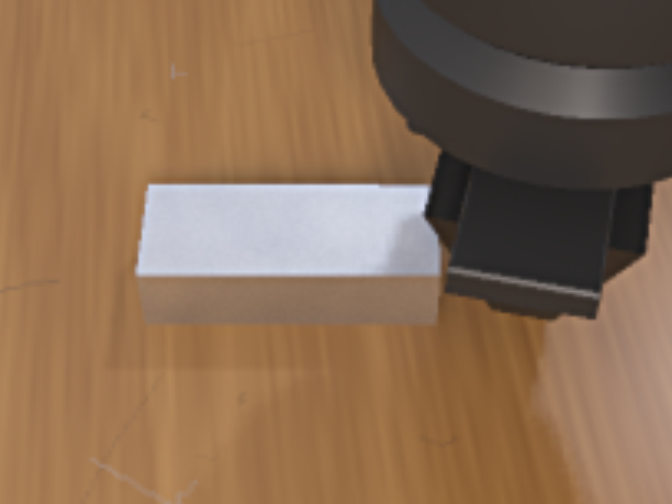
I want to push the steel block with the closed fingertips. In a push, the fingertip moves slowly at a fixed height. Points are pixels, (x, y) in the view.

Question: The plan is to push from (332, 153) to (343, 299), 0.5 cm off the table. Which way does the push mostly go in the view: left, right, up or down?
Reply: down

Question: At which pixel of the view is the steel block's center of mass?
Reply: (291, 254)

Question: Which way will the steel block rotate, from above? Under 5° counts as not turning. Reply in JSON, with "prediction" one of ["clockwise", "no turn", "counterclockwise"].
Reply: {"prediction": "clockwise"}
